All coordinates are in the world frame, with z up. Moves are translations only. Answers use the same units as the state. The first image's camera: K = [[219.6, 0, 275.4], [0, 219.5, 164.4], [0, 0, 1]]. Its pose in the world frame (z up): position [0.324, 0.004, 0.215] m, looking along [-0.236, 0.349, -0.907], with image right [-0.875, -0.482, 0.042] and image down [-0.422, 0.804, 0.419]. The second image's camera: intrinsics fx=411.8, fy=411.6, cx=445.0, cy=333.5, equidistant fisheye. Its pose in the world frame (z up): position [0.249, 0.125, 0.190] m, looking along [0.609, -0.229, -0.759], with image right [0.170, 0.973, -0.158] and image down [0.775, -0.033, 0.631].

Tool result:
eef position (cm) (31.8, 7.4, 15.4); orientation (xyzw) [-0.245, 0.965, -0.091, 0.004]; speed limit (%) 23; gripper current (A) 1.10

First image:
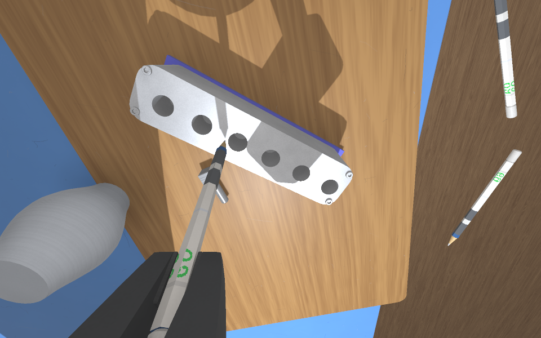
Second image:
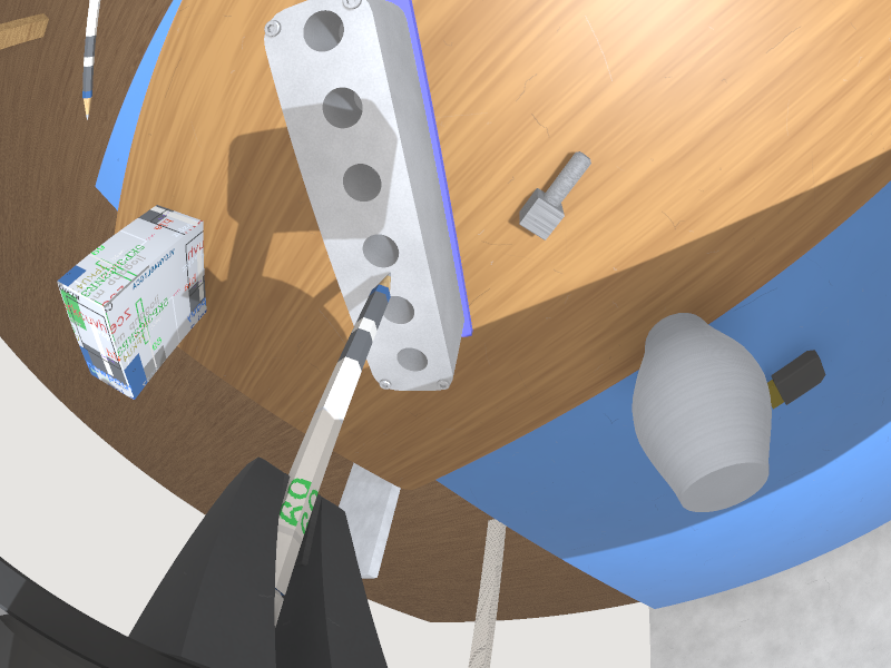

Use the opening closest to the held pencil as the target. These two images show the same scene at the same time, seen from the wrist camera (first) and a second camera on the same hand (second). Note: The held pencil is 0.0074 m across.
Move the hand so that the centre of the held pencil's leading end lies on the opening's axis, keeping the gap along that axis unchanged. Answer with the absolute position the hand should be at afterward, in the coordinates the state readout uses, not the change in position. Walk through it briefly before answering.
Now at (31.8, 7.4, 15.4)
Move by (-0.9, -0.2, 0.0)
x: 31.8 - 0.9 = 30.9
y: 7.4 - 0.2 = 7.2
z: 15.4 + 0.0 = 15.4
So: (30.9, 7.2, 15.4)
